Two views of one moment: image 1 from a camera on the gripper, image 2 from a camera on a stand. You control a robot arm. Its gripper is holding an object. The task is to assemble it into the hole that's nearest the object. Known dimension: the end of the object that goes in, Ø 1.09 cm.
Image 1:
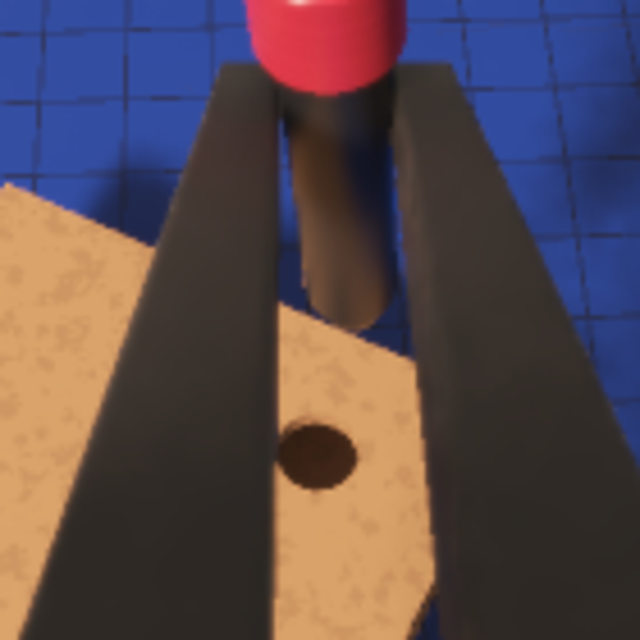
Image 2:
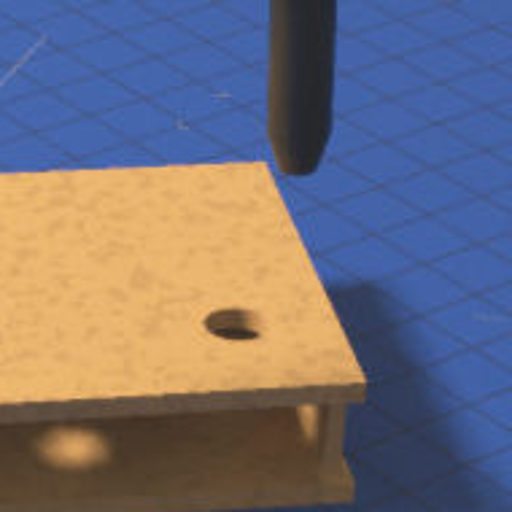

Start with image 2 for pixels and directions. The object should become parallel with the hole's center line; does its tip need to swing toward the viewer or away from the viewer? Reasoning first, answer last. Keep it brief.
If it were straight, the object would be seen about 64° from end-on
It's seen about 67° from end-on
Its back end leans 67 - 64 = 3° away from the viewer, so its tip points toward the viewer
Answer: away

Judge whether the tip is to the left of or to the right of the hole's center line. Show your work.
Tip at x=297, y=168, hole at x=236, y=324
Gap along the axis ≈ 28.8 mm
Pushed straight in, it lands at x=284, y=322
Its miss has a component of 47.0 px to the right
Scale that way ≈ 5.75 px/mm
Offset = 47.0 / 5.75 = 8.2 mm
Answer: right

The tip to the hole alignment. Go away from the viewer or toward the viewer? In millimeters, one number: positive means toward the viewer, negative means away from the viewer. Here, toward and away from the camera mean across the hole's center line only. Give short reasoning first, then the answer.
Image 2: tip at x=297, y=168, hole at x=236, y=324
Image 1: tip at x=353, y=307, hole at x=317, y=451
Let g be the gap along the axis, d the offset away from image 2's camera, and s the offset to the right in image 2
s ≈ 8.2 mm
In image 2 it looks 26.0 mm out along the axis: 0.88 g + 0.48 d = 26.0
In image 1 it looks 3.6 mm across the axis (right is positive): -0.79 d + 0.61 s = 3.6
Solving: g = 28.6 mm, d = 1.8 mm
Answer: 1.8

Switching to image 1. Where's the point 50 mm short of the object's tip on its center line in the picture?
x=333, y=73

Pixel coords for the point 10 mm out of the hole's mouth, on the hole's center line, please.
x=318, y=423

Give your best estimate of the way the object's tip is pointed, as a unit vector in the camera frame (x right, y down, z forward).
[0.09, 0.54, 0.84]

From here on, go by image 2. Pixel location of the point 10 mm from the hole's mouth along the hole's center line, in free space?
x=240, y=272

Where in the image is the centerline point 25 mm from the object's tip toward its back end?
x=302, y=20

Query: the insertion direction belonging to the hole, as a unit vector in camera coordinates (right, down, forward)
[-0.03, 0.74, 0.67]

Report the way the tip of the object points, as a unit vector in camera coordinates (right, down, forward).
[0.01, 0.78, 0.63]

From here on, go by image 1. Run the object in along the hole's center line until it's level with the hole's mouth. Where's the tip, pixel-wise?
x=346, y=401

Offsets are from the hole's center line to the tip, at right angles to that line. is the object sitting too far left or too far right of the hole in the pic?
too far right

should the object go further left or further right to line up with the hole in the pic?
further left
